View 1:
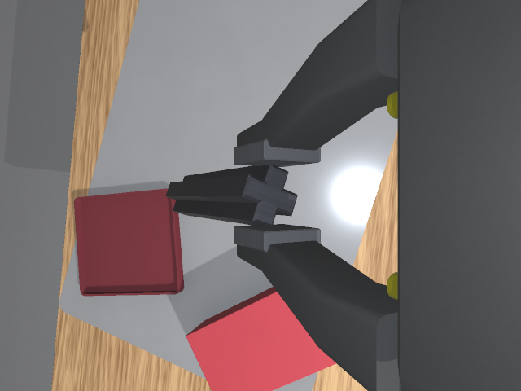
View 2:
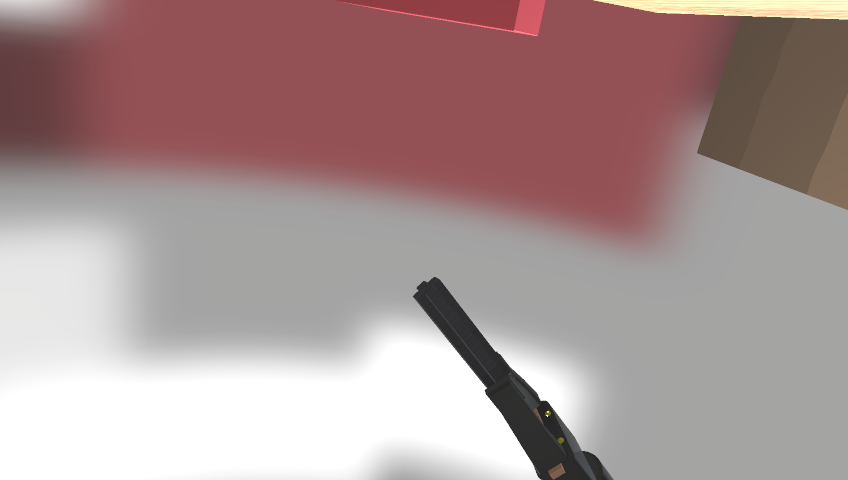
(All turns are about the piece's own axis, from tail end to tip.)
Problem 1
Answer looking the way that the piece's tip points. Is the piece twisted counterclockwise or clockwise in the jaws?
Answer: Clockwise

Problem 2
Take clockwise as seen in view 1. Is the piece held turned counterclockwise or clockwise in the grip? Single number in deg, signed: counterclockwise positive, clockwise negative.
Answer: -19.4
